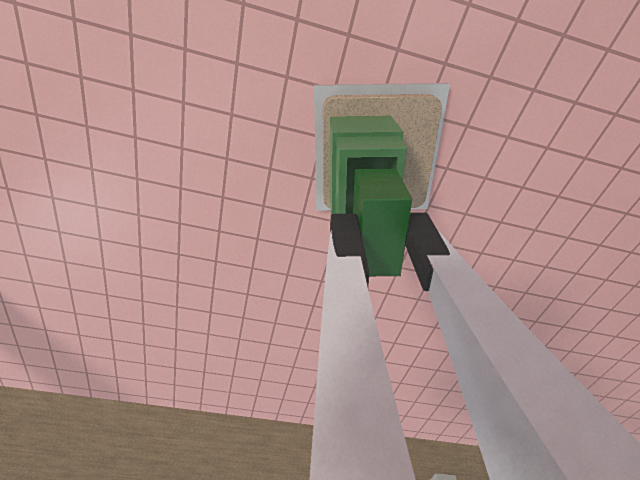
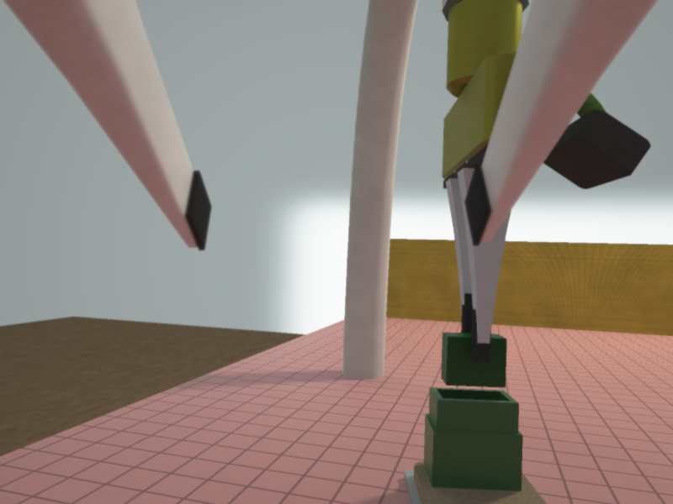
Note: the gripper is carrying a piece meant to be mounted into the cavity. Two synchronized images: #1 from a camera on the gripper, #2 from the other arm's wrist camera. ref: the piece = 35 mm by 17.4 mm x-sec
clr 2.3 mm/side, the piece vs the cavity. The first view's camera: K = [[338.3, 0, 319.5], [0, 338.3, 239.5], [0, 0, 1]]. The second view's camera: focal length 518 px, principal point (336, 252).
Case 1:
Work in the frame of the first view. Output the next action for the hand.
It's lined up and straight, so guide it straight in.
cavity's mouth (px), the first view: (369, 198)
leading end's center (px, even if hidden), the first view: (372, 205)
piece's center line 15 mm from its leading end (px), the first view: (377, 222)
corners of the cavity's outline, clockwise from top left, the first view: (347, 157), (397, 156), (388, 233), (344, 234)
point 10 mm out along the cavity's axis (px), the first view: (372, 208)
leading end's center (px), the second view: (472, 383)
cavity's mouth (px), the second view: (472, 394)
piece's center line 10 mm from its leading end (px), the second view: (472, 366)
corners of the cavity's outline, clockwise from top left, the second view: (436, 388), (499, 391), (510, 401), (442, 398)
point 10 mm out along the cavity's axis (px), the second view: (472, 378)
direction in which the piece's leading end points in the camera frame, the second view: [-0.03, 1.00, -0.01]
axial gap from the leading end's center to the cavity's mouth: 7.2 mm
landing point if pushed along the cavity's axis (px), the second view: (471, 394)
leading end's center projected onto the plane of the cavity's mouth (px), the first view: (370, 198)
